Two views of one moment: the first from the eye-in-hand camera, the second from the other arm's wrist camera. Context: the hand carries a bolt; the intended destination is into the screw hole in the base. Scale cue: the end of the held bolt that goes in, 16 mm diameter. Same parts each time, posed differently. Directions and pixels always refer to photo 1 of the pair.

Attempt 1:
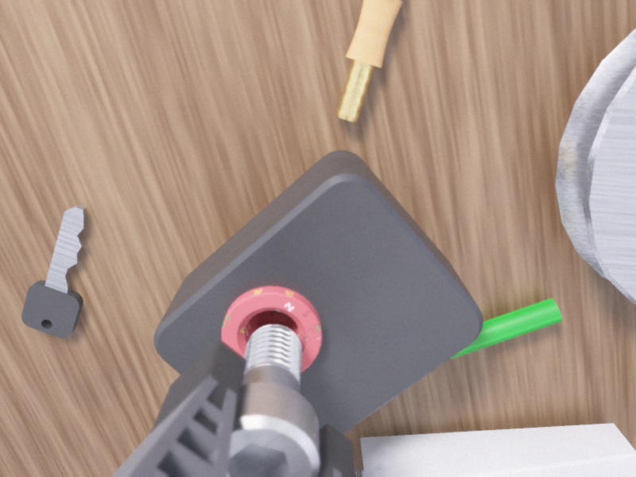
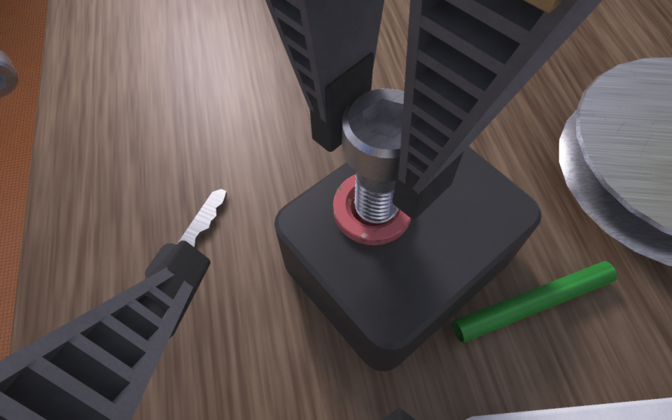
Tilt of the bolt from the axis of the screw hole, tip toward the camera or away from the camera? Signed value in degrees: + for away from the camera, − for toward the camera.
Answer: 0
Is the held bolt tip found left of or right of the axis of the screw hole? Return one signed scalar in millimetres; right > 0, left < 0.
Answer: +1.2
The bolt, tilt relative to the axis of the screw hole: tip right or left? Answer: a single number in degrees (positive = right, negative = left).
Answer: 0
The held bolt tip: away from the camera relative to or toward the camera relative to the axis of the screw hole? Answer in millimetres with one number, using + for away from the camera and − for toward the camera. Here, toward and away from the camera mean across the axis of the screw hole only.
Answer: +1.5
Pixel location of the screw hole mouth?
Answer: x=271, y=338

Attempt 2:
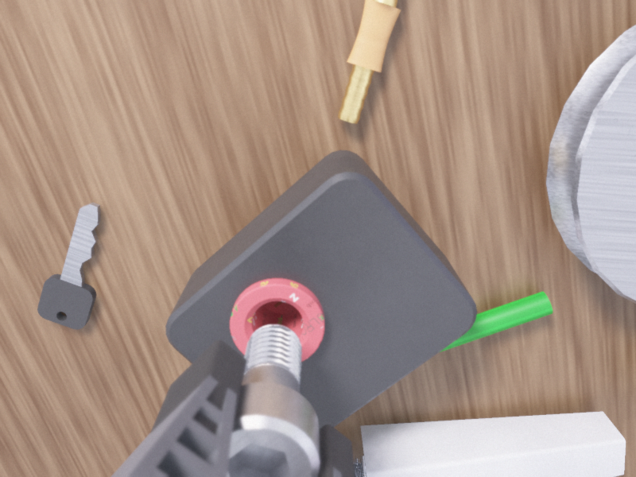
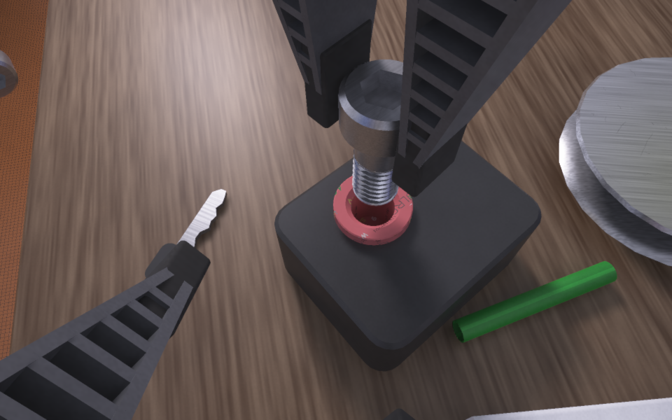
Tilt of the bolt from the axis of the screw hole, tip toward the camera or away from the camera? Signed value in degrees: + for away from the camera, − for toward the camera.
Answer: 0
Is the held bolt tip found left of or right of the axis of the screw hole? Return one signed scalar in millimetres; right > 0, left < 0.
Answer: 0.0
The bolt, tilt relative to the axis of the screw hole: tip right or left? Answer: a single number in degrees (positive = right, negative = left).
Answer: 0
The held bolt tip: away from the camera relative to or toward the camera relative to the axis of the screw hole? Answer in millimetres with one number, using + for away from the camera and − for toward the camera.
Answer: 0.0
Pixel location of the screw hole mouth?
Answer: x=277, y=327
